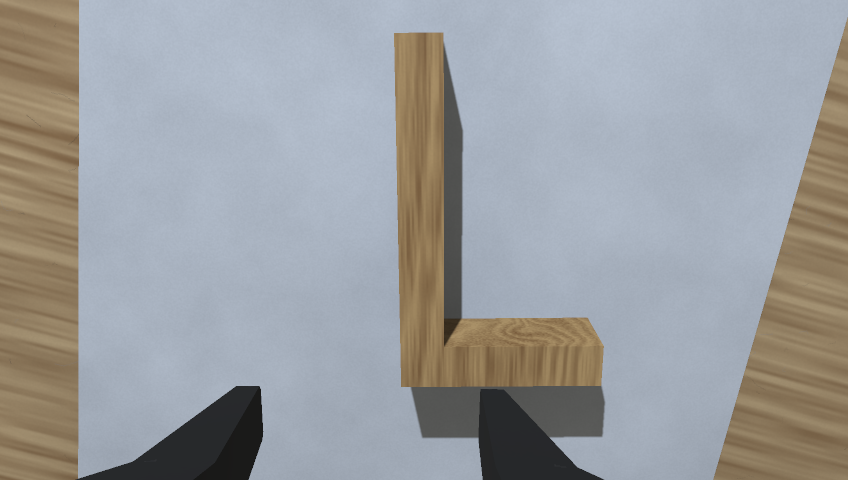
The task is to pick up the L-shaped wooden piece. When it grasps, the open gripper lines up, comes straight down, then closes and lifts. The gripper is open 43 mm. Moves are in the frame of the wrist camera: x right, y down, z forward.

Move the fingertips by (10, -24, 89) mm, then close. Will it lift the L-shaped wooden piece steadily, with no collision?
No.

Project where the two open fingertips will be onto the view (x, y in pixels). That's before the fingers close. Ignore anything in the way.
(355, 271) and (488, 272)

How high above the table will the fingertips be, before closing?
32 mm

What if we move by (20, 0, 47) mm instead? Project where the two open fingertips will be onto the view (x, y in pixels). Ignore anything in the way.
(376, 367) and (539, 369)

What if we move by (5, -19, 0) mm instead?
(288, 313) and (505, 316)

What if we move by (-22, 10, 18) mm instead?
(184, 437) and (376, 440)

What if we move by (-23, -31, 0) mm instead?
(146, 255) and (363, 258)

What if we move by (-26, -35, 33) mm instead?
(185, 234) and (361, 237)

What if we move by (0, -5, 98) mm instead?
(328, 326) and (456, 328)

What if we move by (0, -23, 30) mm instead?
(290, 283) and (469, 285)
